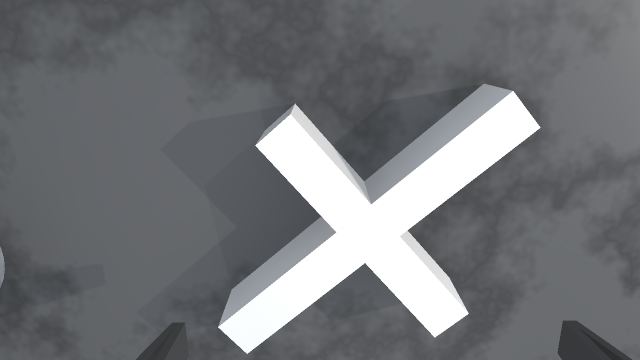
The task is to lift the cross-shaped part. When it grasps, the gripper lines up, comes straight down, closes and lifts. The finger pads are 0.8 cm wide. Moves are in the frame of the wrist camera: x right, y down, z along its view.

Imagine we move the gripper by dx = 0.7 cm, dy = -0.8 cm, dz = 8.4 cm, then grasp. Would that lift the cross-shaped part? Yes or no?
Yes

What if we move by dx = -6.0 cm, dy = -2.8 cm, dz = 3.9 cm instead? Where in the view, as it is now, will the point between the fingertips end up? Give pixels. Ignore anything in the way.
(151, 195)

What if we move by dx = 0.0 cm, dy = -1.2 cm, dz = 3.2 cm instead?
(357, 253)

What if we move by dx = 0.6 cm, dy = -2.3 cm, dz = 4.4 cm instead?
(374, 211)
